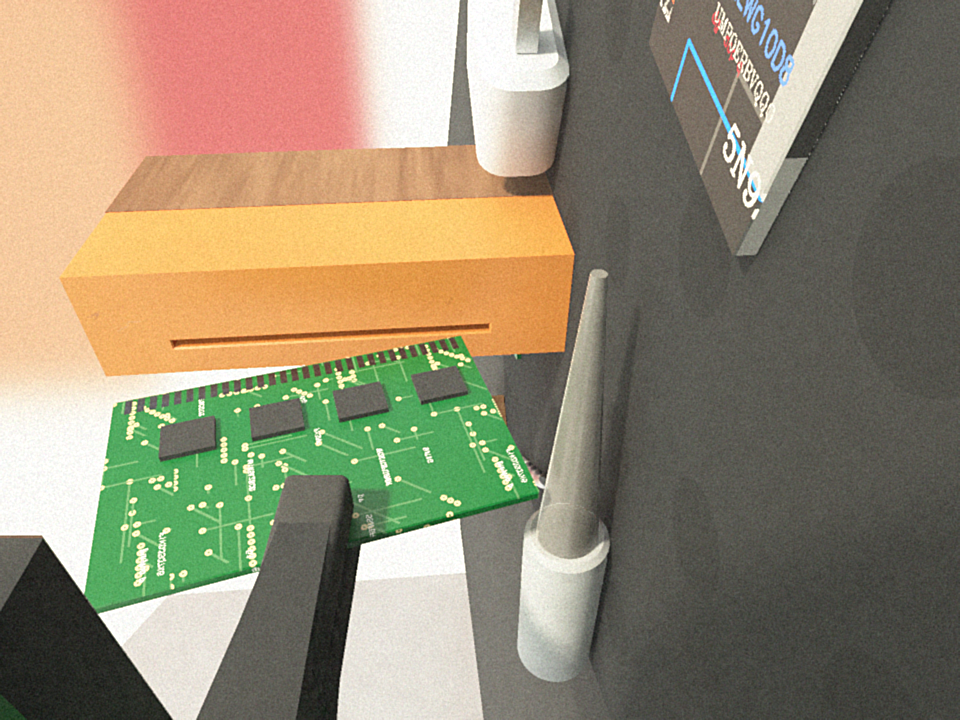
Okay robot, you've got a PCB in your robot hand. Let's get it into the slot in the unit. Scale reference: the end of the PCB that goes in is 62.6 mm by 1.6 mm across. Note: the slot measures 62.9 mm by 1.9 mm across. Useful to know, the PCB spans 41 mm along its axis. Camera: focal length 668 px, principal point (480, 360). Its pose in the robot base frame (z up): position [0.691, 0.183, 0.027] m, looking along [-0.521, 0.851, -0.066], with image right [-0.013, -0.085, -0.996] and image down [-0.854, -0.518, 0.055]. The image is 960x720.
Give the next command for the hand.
Tilt the PCB's tail end 12° to the left and 5° further from the camera, pivoting on its leading end. Move the PCB 5.6 mm to the right. Then slide it straight in.
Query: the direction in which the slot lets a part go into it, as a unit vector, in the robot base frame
[0.15, 0.99, 0.00]
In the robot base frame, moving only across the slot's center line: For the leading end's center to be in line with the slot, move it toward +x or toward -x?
-x
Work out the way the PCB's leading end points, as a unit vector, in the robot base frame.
[0.13, 0.97, 0.22]
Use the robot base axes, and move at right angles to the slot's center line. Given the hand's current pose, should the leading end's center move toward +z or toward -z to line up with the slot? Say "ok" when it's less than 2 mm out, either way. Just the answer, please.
-z
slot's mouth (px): (333, 336)
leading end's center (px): (298, 369)
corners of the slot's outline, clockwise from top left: (175, 340), (485, 324), (485, 332), (178, 348)
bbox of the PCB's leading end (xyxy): [120, 335, 455, 407]
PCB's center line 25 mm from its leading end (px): (315, 466)
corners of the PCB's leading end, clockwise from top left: (120, 401), (455, 335), (455, 342), (123, 407)
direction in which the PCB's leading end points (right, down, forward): [-0.31, -0.60, 0.74]
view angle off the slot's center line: 38°
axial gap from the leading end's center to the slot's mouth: 11.9 mm
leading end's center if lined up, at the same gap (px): (328, 375)
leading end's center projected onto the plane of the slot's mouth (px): (305, 330)
